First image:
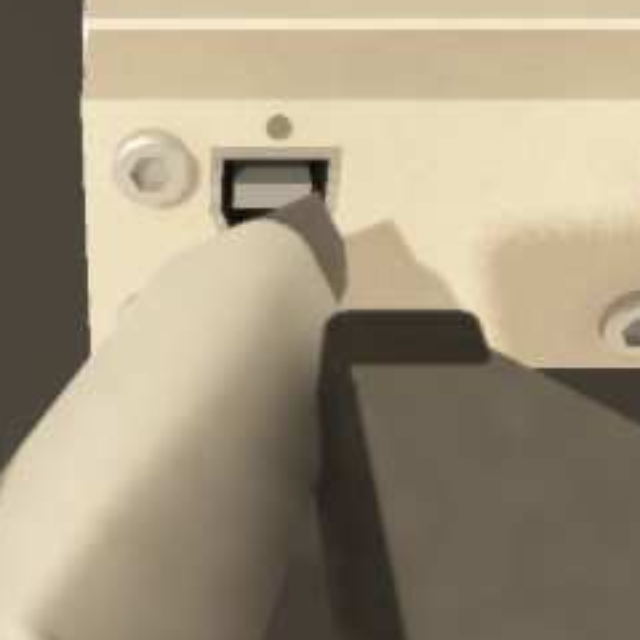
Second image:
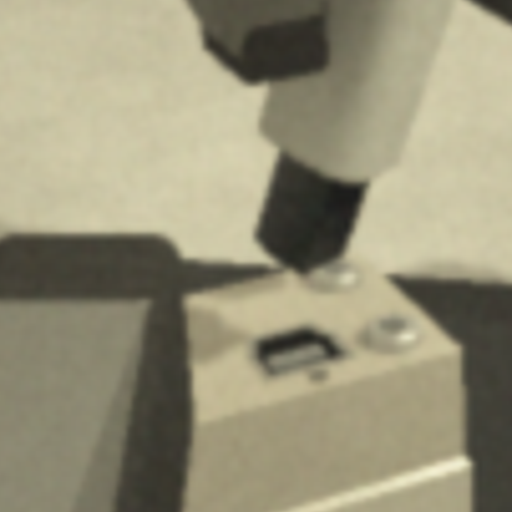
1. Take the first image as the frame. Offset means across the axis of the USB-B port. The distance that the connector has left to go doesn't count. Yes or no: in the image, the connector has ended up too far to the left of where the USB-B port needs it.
No
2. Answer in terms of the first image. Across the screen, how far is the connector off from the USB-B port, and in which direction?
1 mm to the right
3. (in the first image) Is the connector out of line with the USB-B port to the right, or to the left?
right
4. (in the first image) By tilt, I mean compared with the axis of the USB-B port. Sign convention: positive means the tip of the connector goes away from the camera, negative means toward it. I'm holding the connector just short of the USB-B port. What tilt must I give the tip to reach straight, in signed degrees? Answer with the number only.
-14
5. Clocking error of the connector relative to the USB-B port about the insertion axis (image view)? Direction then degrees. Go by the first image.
CCW 32 deg
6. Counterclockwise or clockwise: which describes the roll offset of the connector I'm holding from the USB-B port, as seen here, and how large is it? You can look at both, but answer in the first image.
Counterclockwise, 32°.
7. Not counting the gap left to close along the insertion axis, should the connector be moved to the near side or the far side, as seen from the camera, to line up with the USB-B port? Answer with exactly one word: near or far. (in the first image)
far
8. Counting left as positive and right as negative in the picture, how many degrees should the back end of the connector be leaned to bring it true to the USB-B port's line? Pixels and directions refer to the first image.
-14°
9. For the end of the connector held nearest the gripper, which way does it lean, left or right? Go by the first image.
left
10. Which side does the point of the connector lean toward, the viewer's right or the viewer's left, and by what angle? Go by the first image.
The viewer's right, 14°
